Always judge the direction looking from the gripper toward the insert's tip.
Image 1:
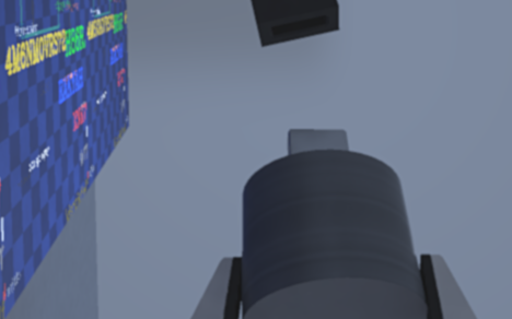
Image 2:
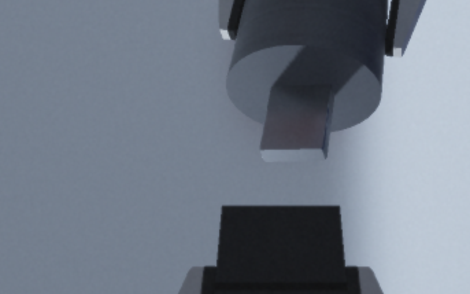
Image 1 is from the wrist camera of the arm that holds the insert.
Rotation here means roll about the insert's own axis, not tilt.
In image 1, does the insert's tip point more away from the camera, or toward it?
away
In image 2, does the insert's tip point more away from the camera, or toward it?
toward
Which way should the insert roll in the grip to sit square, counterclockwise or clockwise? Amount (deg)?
7.7 degrees counterclockwise
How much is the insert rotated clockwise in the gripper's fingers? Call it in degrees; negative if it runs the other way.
+7.7
